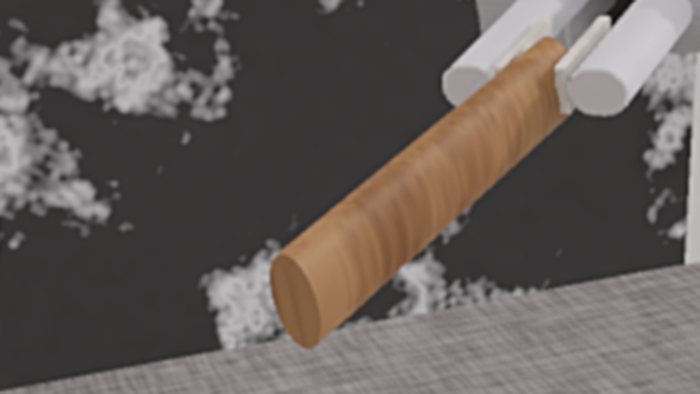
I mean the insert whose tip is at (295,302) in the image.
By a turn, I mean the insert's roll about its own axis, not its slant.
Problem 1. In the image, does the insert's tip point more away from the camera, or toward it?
toward
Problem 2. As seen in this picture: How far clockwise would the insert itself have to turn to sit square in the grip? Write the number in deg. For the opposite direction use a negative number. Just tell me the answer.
0
